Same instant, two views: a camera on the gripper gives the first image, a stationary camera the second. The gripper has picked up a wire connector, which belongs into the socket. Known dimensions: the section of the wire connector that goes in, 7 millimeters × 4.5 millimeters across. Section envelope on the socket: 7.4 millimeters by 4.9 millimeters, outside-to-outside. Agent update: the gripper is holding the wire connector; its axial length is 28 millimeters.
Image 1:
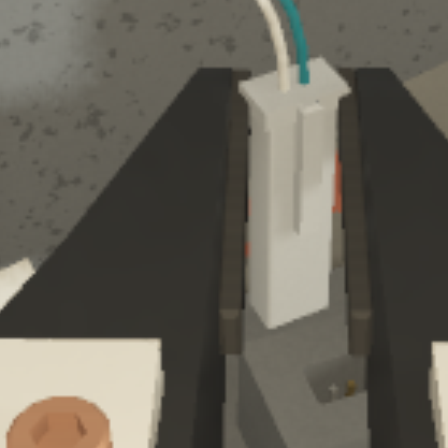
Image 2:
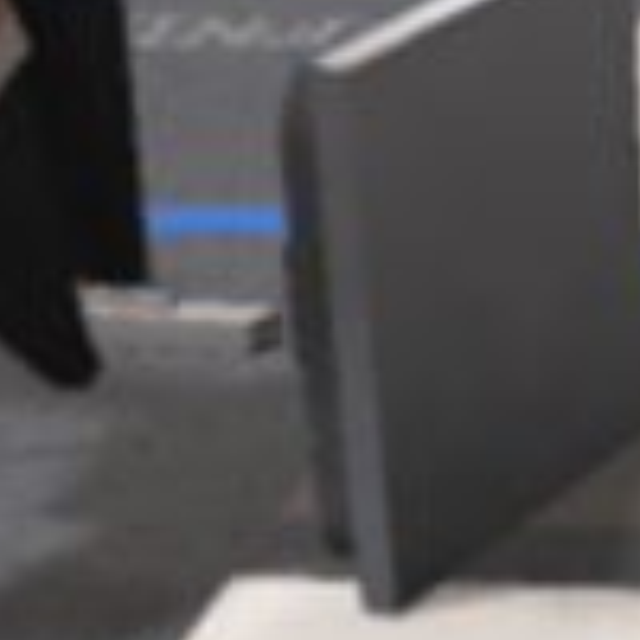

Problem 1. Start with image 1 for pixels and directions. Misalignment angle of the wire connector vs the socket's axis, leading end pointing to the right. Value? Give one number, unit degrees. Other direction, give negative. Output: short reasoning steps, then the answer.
Leading end at [288, 304]
20 mm back along its center line: [292, 155]
If it were straight, that would be at [296, 162]
The difference has a component of 4.8 px to the left
At about 10.78 px/mm, that's 4.8 / 10.78 = 0.4 mm
Its back end leans asin(0.4 / 20) = 1° that way, so its leading end points to the right
=> +1

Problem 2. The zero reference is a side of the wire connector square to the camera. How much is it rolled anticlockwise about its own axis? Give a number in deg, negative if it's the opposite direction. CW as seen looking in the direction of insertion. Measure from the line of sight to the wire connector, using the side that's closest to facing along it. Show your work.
Across its leading end, its midline runs from [257, 316] to [318, 293]
Square to the camera, that would run from [254, 303] to [323, 306]
So it's rolled about 30° anticlockwise
=> +30

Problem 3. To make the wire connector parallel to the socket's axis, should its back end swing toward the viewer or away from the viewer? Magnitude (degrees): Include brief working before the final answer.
If it were straight, the wire connector would be seen about 40° from end-on
It's seen about 43° from end-on
Its back end leans 43 - 40 = 3° away from the viewer, so its leading end points toward the viewer
=> Toward, 3 deg

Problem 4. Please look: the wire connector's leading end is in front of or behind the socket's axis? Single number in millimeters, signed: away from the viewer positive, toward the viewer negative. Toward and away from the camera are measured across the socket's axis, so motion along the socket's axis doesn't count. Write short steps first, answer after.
Image 1: leading end at [288, 304], socket at [343, 376]
Image 2: leading end at [267, 333], socket at [325, 282]
Let g be the gap along the axis, d the offset away from image 1's camera, and s the offset to the right in image 1
s ≈ -6.1 mm
In image 1 it looks 6.3 mm out along the axis: 0.61 g + 0.79 d + 0.03 s = 6.3
In image 2 it looks 6.1 mm out along the axis: 0.85 g - 0.39 d - 0.35 s = 6.1
Solving: g = 6.2 mm, d = 3.4 mm
=> +3.4

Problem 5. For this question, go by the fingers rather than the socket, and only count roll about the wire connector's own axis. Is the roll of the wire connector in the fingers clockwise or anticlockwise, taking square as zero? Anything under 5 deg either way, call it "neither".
Anticlockwise

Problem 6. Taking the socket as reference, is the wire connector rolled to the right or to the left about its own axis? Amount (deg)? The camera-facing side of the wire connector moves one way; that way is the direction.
Right, 6 deg
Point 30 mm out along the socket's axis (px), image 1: [364, 164]
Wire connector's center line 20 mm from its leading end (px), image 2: [127, 323]
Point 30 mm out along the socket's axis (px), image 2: [112, 256]
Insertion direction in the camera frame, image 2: [0.91, 0.16, -0.37]
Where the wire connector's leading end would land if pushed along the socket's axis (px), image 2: [312, 339]
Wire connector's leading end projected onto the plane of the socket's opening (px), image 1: [286, 344]

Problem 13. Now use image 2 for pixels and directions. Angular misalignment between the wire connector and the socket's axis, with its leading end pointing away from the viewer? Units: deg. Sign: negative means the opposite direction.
-1

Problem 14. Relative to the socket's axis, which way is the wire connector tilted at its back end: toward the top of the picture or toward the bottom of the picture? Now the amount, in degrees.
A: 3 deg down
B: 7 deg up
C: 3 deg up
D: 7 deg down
A

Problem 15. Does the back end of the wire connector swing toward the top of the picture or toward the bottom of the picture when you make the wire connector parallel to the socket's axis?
Up
